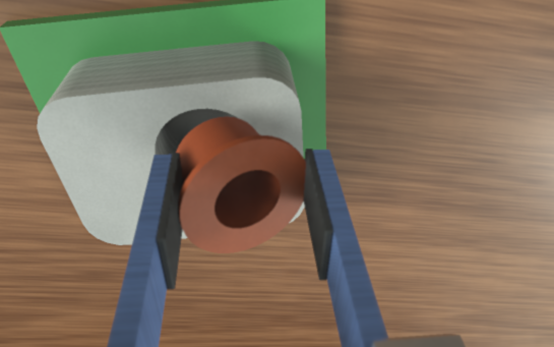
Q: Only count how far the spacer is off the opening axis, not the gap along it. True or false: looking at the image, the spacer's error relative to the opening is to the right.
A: True
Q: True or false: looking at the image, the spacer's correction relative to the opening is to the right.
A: False
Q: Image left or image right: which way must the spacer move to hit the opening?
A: Image left
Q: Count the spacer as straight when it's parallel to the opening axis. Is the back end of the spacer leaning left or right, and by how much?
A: Right, 22°
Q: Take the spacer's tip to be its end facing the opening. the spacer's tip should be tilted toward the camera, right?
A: yes
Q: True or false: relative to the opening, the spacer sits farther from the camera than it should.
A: False
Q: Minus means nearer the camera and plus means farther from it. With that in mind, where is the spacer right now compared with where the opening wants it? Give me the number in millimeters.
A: -3.7 mm
